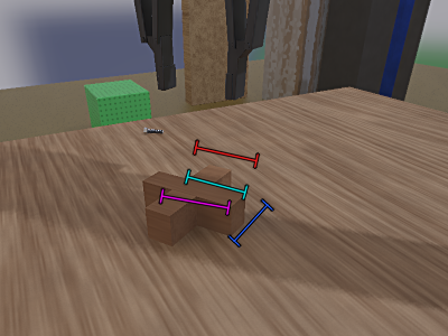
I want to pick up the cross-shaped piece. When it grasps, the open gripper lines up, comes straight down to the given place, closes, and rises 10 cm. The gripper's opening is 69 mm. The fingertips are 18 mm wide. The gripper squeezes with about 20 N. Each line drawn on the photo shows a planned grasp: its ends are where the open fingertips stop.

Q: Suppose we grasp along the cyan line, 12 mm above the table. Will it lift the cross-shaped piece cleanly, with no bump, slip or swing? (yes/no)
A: yes
